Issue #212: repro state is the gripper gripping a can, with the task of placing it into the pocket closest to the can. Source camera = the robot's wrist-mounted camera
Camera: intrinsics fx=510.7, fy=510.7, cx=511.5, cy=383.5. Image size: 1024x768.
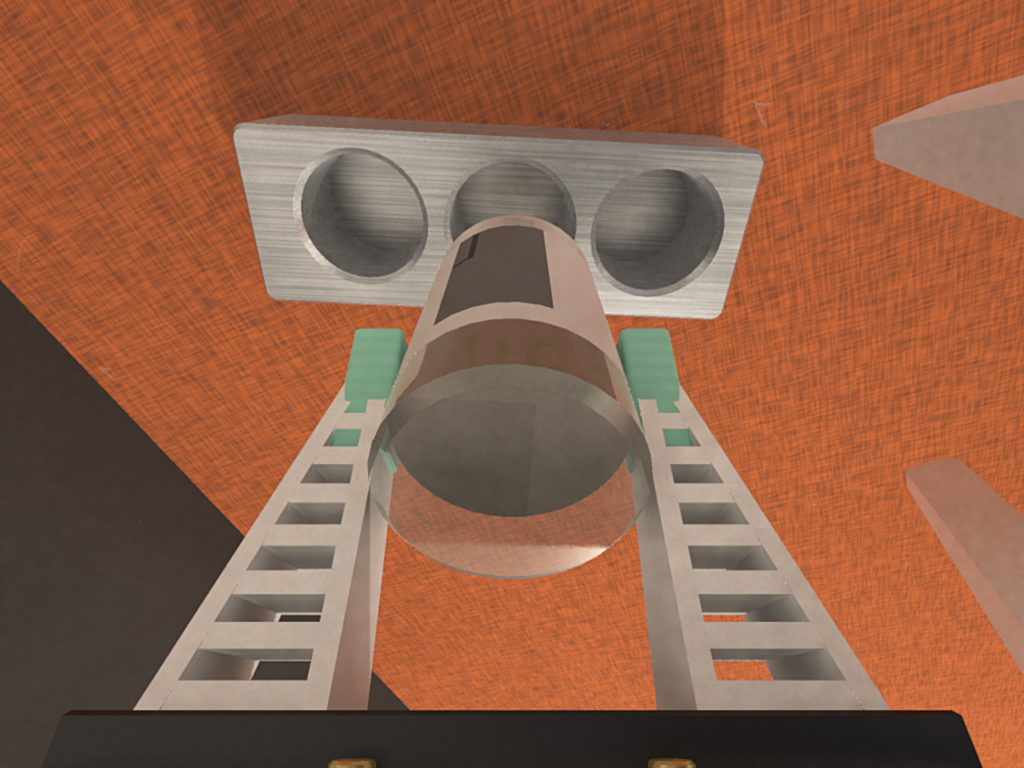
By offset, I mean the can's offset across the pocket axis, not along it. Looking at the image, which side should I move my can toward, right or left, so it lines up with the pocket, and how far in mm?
Left, 1.7 mm
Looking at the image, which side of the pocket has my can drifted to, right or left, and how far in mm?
Right, 1.7 mm
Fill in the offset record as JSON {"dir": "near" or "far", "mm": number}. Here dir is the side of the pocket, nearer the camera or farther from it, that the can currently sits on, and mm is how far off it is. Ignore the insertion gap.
{"dir": "far", "mm": 3.6}
